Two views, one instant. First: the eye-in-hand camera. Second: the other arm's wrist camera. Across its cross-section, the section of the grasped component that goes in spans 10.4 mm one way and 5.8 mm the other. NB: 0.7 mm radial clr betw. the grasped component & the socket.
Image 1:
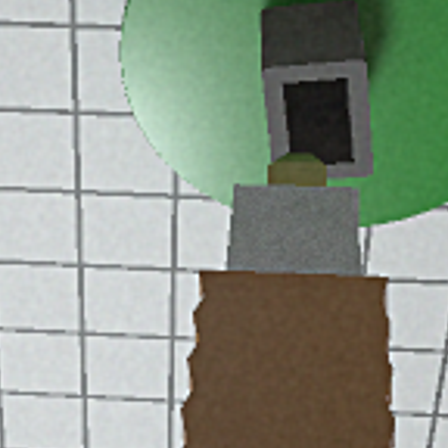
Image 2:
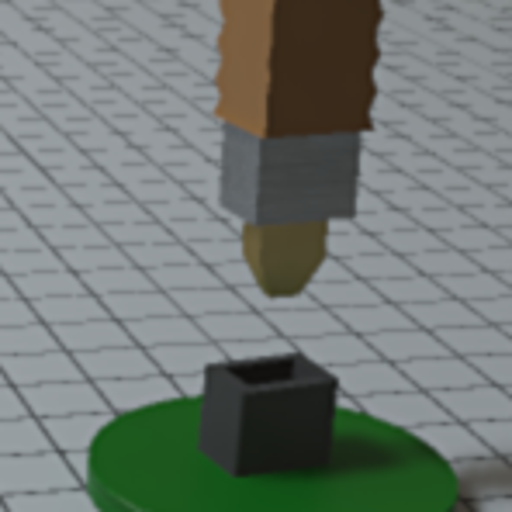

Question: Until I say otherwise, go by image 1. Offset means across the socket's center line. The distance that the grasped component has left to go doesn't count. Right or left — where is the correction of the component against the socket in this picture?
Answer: Right
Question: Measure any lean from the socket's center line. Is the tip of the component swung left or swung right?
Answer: It's swung right.
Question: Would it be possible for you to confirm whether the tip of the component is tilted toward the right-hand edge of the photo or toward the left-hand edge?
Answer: It is tilted toward the right-hand edge.
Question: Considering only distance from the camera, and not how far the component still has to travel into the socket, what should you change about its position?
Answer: Move it farther from the camera
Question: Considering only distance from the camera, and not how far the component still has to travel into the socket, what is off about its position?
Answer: It is too close to the camera
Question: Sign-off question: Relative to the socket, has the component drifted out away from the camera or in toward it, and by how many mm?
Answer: In toward the camera, 1.8 mm
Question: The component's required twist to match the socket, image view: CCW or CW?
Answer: CCW
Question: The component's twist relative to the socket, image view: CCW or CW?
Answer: CW
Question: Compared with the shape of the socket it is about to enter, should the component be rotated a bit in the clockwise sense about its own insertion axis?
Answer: No
